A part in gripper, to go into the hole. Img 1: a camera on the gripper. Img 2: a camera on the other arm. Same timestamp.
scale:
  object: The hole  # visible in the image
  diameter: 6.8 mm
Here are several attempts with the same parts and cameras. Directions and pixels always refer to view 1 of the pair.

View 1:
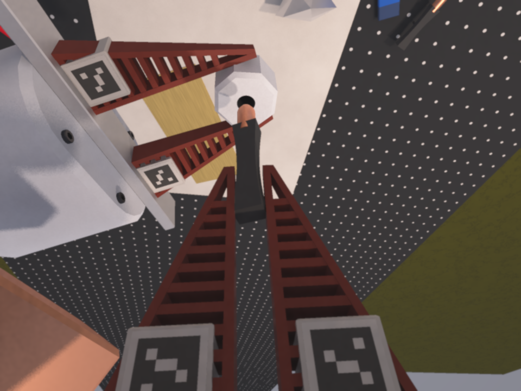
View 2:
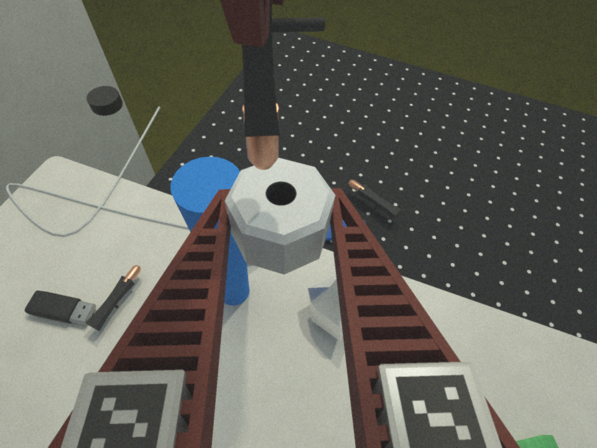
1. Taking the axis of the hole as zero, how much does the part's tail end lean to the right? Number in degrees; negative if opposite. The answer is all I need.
0
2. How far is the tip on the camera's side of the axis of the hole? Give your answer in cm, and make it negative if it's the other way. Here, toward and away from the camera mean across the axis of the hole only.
+0.39
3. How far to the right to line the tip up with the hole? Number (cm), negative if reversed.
+0.01
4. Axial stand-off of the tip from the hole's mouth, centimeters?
0.96 cm

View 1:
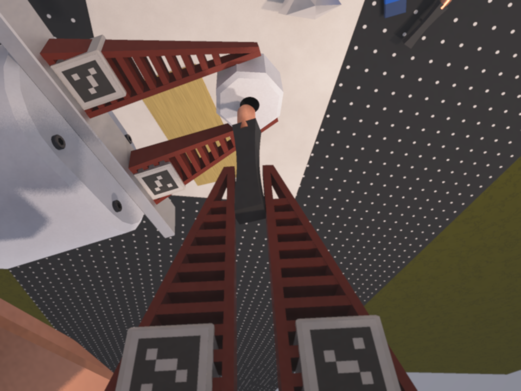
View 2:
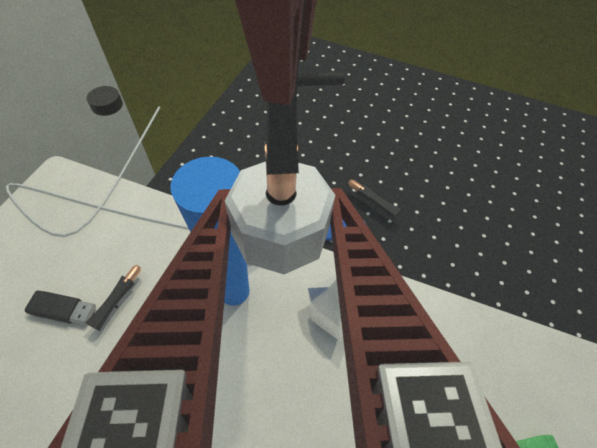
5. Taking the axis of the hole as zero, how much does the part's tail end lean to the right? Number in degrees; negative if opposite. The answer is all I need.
0
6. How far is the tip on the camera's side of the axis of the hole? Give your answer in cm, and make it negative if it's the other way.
-0.04
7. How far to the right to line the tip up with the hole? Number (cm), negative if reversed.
+0.14
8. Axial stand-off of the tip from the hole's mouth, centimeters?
0.17 cm

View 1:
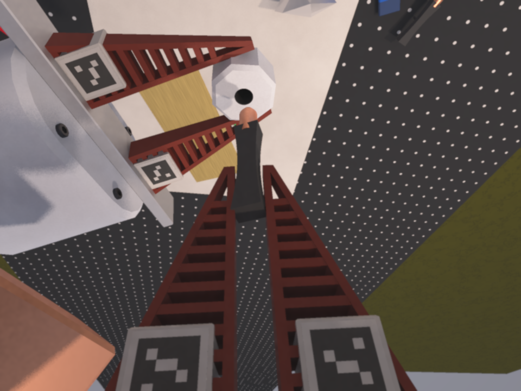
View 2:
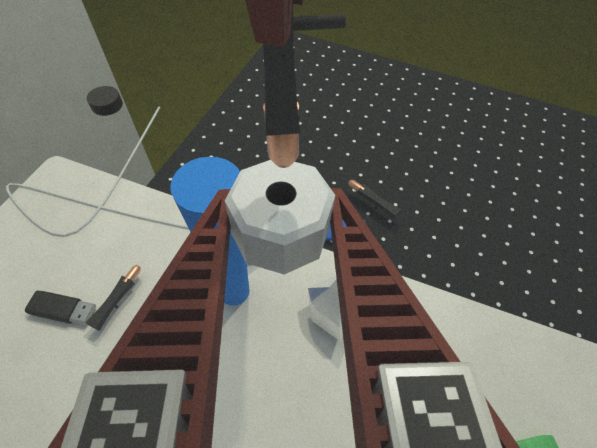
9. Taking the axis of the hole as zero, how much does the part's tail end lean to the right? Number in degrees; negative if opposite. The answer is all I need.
-1
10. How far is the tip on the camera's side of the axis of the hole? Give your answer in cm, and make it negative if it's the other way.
-0.03
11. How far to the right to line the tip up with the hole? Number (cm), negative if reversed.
-0.14
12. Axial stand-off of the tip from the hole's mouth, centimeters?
0.97 cm

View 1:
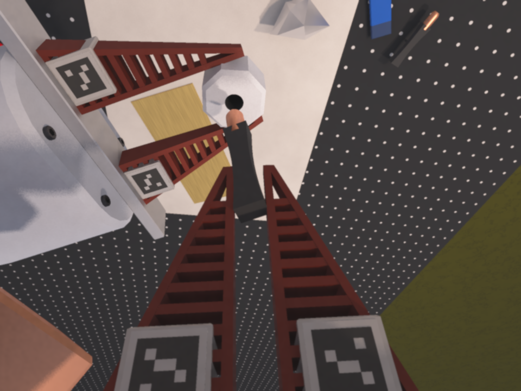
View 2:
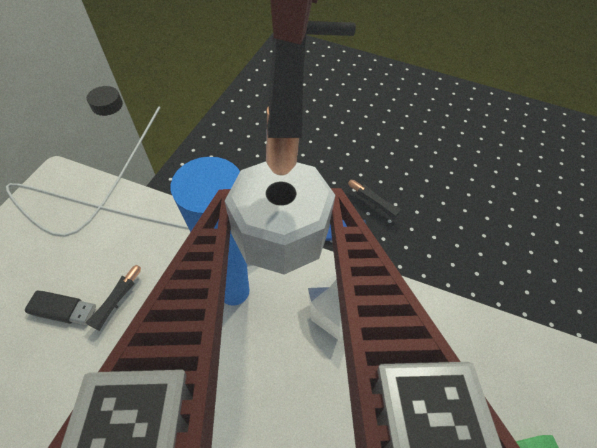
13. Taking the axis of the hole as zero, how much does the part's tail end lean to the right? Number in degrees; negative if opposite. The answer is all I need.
+6
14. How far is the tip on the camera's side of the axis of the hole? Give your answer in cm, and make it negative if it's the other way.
0.00
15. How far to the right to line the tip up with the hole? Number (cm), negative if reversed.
0.00
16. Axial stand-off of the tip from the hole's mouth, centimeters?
0.86 cm

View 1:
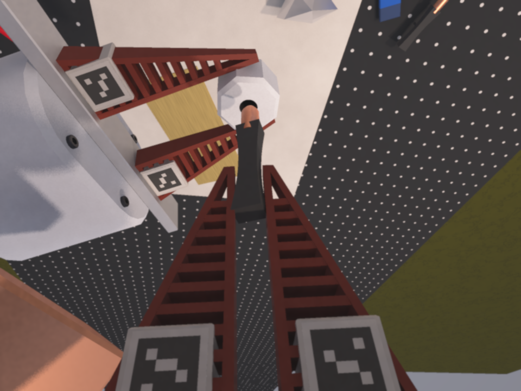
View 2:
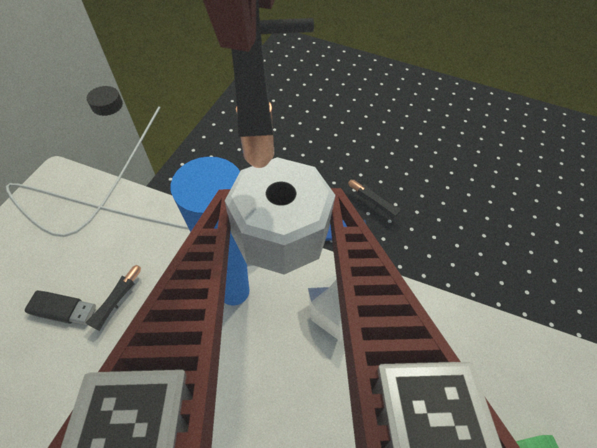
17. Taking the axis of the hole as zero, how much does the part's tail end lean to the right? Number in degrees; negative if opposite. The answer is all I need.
-2
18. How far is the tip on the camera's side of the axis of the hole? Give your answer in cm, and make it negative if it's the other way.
+0.50
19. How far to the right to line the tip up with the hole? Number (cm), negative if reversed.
-0.06
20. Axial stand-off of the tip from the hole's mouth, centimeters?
0.93 cm

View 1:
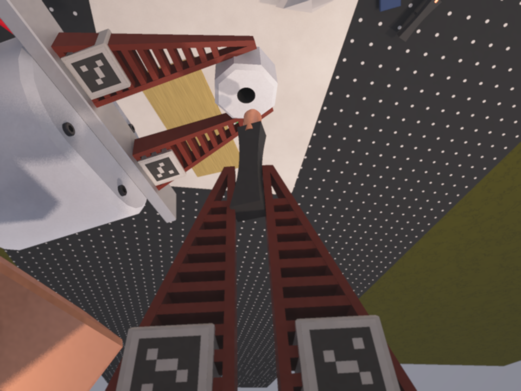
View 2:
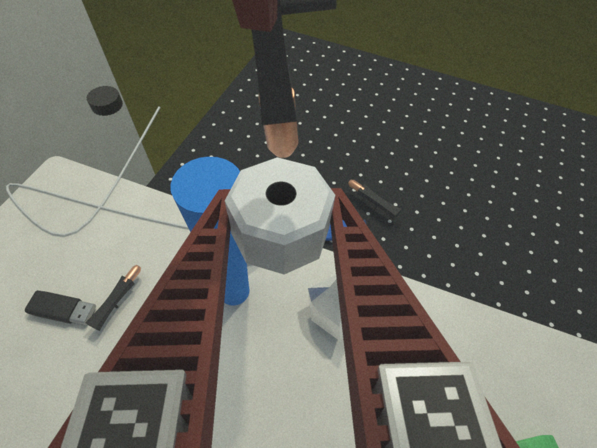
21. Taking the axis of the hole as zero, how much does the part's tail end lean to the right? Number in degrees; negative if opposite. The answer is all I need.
-3
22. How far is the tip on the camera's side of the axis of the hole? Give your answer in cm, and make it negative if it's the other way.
-0.01
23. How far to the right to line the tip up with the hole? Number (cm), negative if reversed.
-0.22
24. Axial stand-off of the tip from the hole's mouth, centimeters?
1.21 cm
